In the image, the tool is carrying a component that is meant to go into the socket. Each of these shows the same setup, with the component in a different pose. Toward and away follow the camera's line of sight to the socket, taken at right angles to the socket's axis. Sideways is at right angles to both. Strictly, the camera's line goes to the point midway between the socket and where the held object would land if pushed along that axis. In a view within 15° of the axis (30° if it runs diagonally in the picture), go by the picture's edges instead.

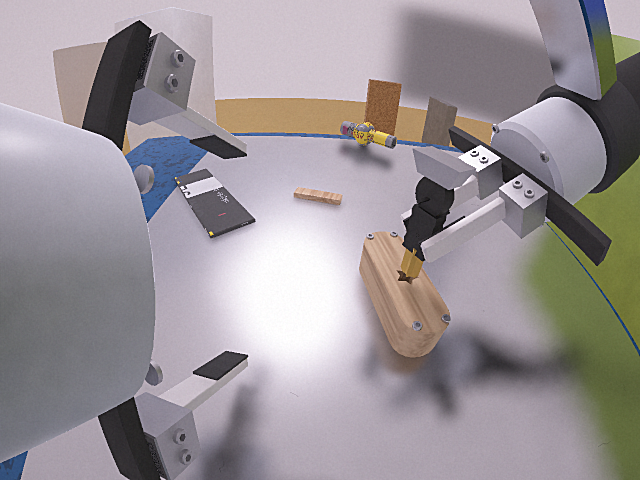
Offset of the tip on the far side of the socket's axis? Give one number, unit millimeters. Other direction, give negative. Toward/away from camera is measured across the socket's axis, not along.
-3.2
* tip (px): (409, 273)
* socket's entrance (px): (406, 276)
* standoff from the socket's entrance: 5.4 mm

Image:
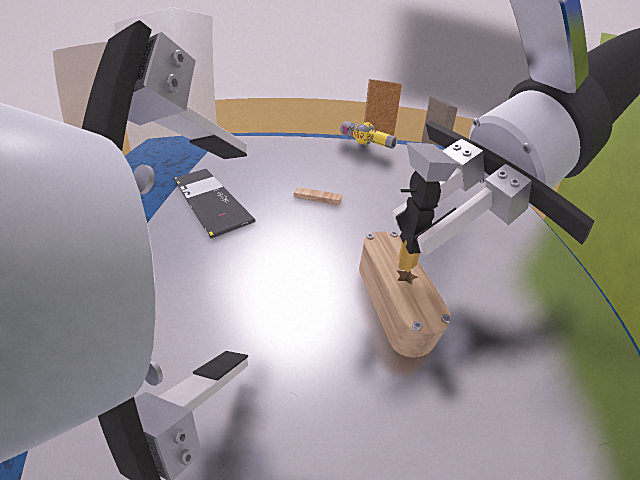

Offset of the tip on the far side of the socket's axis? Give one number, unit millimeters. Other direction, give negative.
0.4
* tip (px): (405, 267)
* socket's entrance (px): (406, 276)
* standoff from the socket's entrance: 5.1 mm

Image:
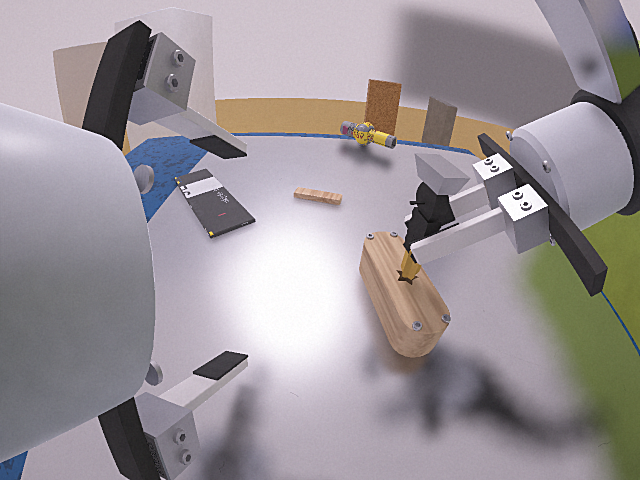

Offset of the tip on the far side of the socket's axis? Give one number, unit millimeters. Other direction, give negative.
0.2
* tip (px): (408, 274)
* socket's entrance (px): (406, 276)
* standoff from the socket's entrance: 1.1 mm

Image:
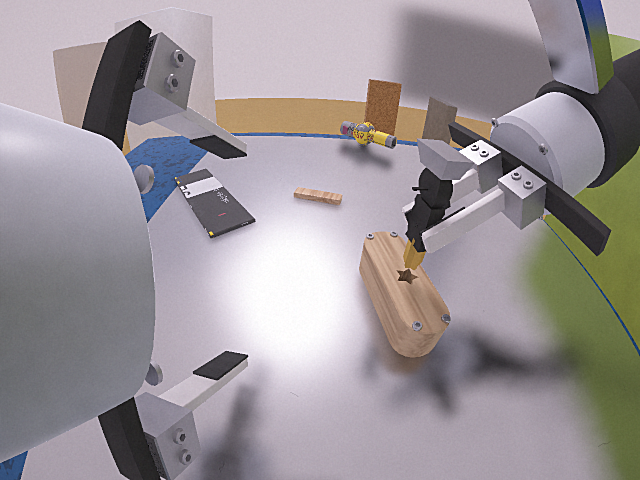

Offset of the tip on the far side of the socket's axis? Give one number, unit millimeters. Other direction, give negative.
0.0
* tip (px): (410, 265)
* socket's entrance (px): (406, 276)
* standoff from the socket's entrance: 8.0 mm

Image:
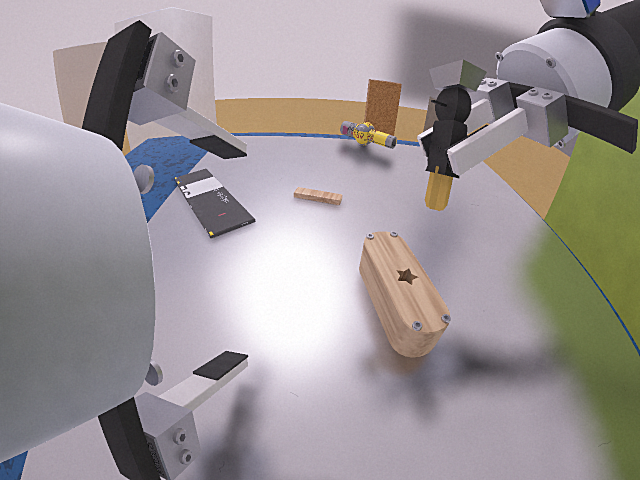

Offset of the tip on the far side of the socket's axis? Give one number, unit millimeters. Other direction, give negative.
-3.2
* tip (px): (434, 209)
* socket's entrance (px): (406, 276)
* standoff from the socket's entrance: 45.1 mm

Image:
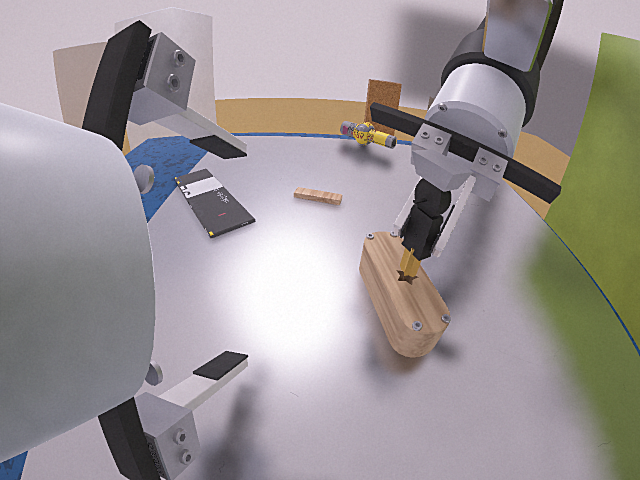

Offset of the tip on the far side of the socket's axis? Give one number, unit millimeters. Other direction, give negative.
0.0
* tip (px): (408, 272)
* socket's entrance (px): (406, 276)
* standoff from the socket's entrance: 2.9 mm

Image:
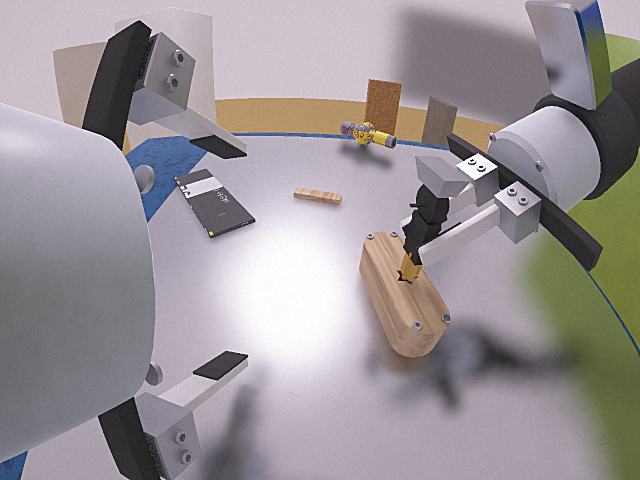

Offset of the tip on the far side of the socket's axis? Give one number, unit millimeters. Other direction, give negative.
-0.4
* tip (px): (407, 276)
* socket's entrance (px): (406, 276)
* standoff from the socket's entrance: 0.2 mm

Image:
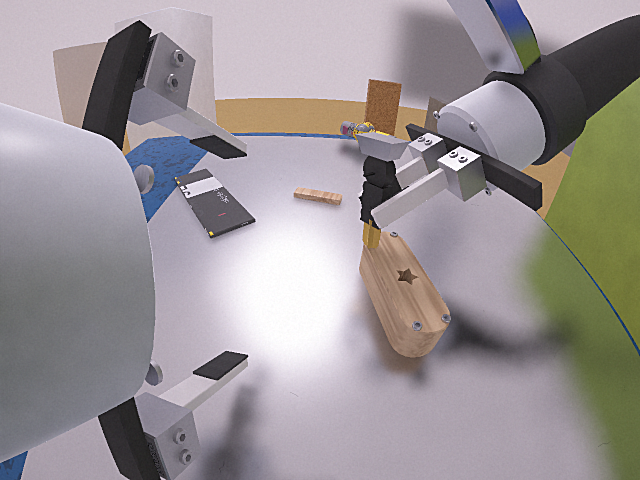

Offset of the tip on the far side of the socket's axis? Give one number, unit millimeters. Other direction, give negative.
16.2
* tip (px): (371, 245)
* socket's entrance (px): (406, 276)
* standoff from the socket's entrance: 1.1 mm
